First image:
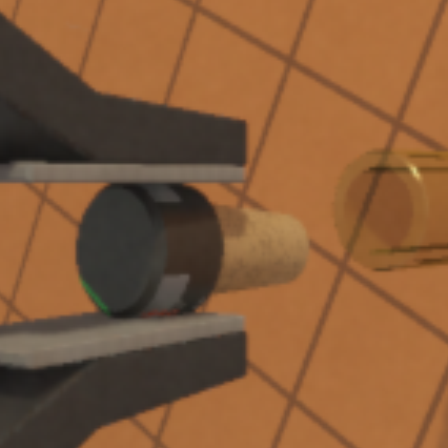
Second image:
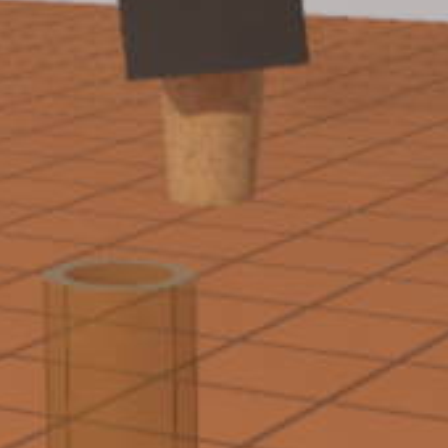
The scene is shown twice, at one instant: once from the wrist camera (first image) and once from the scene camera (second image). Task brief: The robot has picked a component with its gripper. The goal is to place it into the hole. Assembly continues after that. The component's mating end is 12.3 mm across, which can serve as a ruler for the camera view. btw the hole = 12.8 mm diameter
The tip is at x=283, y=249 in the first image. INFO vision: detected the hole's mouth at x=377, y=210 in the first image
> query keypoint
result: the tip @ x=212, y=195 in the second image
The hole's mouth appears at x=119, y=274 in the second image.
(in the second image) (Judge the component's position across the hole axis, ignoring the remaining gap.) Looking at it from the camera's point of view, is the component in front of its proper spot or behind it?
behind
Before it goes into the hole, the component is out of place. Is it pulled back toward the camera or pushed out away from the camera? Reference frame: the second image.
Pushed out
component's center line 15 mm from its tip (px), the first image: x=204, y=249
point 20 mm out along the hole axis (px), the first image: x=281, y=213
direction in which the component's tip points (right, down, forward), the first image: [0.58, 0.05, 0.81]
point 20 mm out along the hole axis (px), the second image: x=116, y=104
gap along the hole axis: 8.3 mm
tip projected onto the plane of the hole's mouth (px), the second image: x=212, y=265
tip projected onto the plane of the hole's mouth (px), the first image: x=321, y=246
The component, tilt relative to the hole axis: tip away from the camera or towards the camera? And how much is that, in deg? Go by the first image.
1° towards
